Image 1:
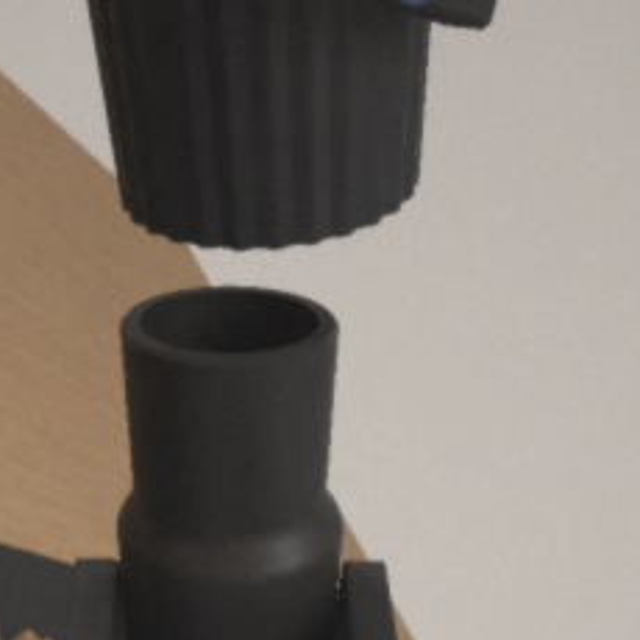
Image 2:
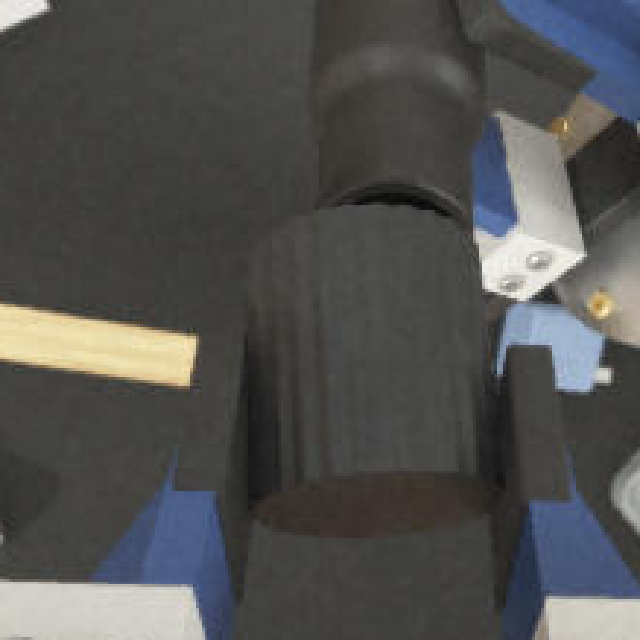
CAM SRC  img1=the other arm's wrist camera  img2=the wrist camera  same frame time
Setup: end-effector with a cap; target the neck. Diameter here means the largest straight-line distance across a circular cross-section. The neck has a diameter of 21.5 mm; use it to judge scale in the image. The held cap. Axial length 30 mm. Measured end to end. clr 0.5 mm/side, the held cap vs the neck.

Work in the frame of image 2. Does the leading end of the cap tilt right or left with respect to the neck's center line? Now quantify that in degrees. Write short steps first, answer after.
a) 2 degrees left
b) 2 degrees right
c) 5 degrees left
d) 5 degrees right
Leading end at (363, 270)
20 mm back along its center line: (373, 425)
If it were straight, that would be at (357, 413)
The difference has a component of 16.5 px right
At about 8.84 px/mm, that's 16.5 / 8.84 = 1.9 mm
Its back end leans asin(1.9 / 20) = 5° that way, so its leading end points left
=> c
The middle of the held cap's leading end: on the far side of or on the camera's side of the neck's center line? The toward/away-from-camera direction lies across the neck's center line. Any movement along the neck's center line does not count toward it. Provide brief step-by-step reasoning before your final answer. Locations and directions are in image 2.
Image 2: leading end at (363, 270), neck at (393, 239)
Image 1: leading end at (268, 182), neck at (229, 319)
Let g be the gap along the axis, d the offset away from image 2's camera, and s the offset to the right in image 2
s ≈ -3.7 mm
In image 2 it looks 3.6 mm out along the axis: 0.76 g + 0.65 d + 0.01 s = 3.6
In image 1 it looks 12.2 mm out along the axis: 0.95 g - 0.17 d - 0.27 s = 12.2
Solving: g = 10.6 mm, d = -6.8 mm
=> Camera's side
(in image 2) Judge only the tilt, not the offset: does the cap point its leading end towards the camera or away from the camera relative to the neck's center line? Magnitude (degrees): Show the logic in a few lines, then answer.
Leading end at (363, 270)
20 mm back along its center line: (373, 425)
If it were straight, that would be at (357, 413)
The difference has a component of 13.5 px away from the camera
At about 4.34 px/mm, that's 13.5 / 4.34 = 3.1 mm
Its back end leans asin(3.1 / 20) = 9° that way, so its leading end points towards the camera
=> Towards, 9 degrees
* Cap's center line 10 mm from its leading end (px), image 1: (262, 59)
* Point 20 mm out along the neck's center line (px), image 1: (228, 73)
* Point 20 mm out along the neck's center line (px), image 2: (390, 367)
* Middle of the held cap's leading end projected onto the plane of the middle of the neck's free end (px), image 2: (366, 203)
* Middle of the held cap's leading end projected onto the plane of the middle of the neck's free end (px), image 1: (265, 296)
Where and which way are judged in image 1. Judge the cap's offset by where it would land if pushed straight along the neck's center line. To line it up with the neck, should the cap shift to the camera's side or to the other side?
the camera's side
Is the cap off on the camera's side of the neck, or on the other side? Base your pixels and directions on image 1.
the other side
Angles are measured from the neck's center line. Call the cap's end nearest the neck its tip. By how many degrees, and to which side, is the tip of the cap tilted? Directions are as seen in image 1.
4° to the right
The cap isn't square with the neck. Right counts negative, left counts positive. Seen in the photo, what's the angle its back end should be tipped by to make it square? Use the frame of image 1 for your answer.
-4°
